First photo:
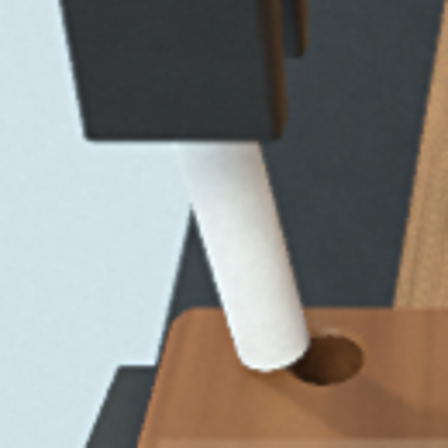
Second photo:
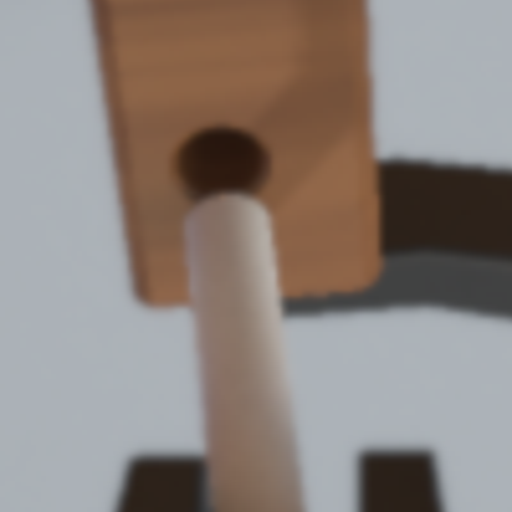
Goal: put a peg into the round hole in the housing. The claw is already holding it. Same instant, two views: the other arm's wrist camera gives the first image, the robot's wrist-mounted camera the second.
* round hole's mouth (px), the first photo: [326, 355]
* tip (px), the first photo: [275, 348]
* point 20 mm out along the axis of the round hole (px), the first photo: [311, 173]
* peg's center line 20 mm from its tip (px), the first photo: [223, 169]
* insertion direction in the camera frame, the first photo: [-0.01, 0.83, 0.56]
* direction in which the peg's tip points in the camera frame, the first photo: [0.12, 0.81, 0.58]
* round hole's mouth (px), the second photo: [220, 166]
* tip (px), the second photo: [226, 219]
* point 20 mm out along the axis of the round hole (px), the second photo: [234, 345]
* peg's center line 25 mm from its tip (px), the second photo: [255, 483]
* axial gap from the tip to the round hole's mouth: 0.9 mm
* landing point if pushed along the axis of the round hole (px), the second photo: [225, 212]
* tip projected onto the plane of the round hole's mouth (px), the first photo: [275, 355]
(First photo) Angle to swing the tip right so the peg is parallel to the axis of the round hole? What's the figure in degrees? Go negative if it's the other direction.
-7
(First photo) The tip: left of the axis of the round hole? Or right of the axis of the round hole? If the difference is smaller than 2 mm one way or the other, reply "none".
left
